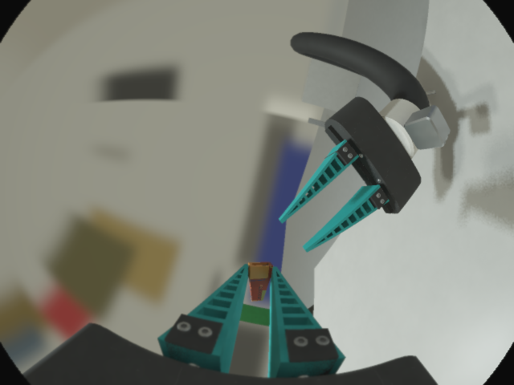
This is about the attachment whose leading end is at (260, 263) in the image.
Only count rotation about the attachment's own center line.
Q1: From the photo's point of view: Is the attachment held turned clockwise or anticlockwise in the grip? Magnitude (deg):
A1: anticlockwise, 18°
